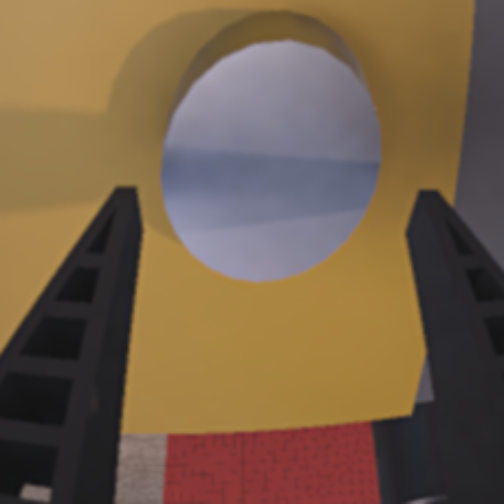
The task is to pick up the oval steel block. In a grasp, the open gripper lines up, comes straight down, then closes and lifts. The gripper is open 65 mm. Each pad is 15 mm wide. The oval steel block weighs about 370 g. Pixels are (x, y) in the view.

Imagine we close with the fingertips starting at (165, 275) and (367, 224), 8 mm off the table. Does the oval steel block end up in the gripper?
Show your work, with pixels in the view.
Way in: clear.
The fingers overlap it by 6 mm from their tips.
They meet a corner or a slope.
That's too steep for friction to hold.
Answer: No.
